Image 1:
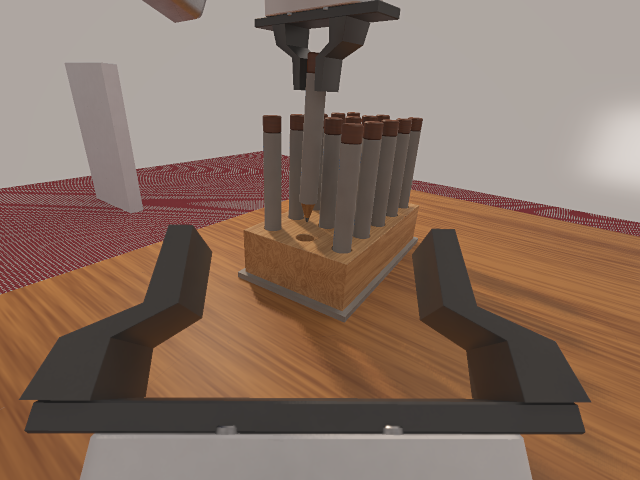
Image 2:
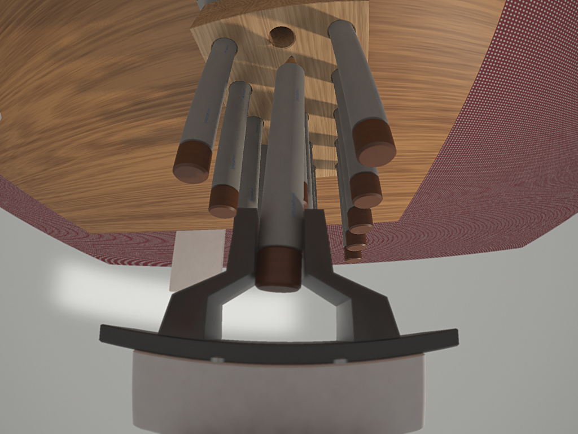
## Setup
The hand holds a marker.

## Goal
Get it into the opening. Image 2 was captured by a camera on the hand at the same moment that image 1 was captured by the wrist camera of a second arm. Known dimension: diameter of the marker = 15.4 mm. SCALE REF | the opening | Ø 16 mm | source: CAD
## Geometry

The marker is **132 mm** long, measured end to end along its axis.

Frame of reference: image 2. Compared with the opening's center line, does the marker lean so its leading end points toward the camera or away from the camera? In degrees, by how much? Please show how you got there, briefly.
Leading end at (291, 56)
50 mm back along its center line: (288, 110)
If it were straight, that would be at (293, 111)
The difference has a component of 0.5 px toward the camera
At about 1.51 px/mm, that's 0.5 / 1.51 = 0.3 mm
Its back end leans asin(0.3 / 50) = 0° that way
Final answer: 0 degrees
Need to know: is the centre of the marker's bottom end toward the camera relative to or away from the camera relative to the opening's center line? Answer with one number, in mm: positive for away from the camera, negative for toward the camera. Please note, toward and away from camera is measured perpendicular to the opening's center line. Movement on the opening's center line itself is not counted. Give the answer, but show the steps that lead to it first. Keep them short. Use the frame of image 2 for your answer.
Image 2: leading end at (291, 56), opening at (281, 37)
Image 1: leading end at (306, 221), opening at (305, 237)
Let g be the gap along the axis, d the offset away from image 2's camera, and s the offset to the right in image 2
s ≈ 6.2 mm
In image 2 it looks 11.6 mm out along the axis: 0.46 g + 0.89 d - 0.03 s = 11.6
In image 1 it looks 14.0 mm out along the axis: 0.91 g + 0.3 d + 0.28 s = 14.0
Solving: g = 11.0 mm, d = 7.6 mm
Final answer: 7.6
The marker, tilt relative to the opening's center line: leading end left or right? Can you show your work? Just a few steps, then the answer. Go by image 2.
Leading end at (291, 56)
50 mm back along its center line: (288, 110)
If it were straight, that would be at (293, 111)
The difference has a component of 4.8 px left
At about 2.12 px/mm, that's 4.8 / 2.12 = 2.3 mm
Its back end leans asin(2.3 / 50) = 3° that way, so its leading end points right
Final answer: Right
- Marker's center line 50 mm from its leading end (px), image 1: (310, 166)
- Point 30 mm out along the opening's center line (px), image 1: (306, 205)
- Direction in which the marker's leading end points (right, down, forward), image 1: [-0.08, 0.89, 0.44]
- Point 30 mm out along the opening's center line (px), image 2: (280, 62)
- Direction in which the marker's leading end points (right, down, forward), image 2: [0.05, -0.91, 0.41]
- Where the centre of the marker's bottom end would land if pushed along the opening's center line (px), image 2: (291, 48)
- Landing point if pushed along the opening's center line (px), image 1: (306, 233)
